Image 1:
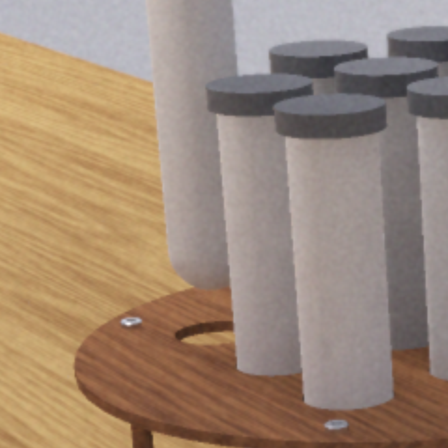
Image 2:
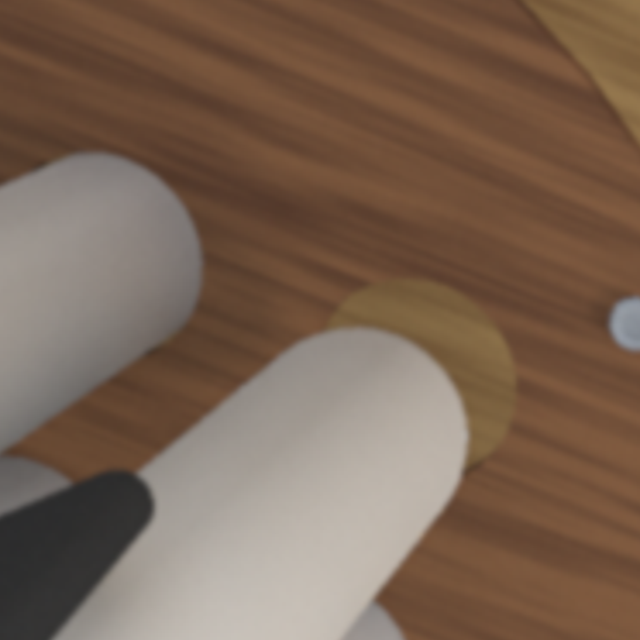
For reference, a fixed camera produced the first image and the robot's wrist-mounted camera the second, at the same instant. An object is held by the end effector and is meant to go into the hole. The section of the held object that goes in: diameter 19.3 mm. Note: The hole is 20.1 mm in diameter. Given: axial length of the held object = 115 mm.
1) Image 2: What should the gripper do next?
It's lined up and straight, so push it straight in.
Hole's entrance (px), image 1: [217, 332]
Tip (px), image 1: [213, 288]
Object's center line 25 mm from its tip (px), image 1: [204, 184]
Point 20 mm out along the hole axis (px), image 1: [210, 250]
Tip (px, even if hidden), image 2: [383, 410]
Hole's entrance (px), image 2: [412, 383]
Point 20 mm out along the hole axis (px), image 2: [358, 438]
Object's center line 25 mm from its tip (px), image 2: [308, 488]
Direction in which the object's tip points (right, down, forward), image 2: [0.11, -0.33, 0.94]
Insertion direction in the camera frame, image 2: [0.11, -0.33, 0.94]
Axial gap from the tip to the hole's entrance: 10.9 mm
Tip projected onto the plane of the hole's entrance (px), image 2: [412, 381]
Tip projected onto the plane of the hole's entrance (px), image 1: [216, 332]
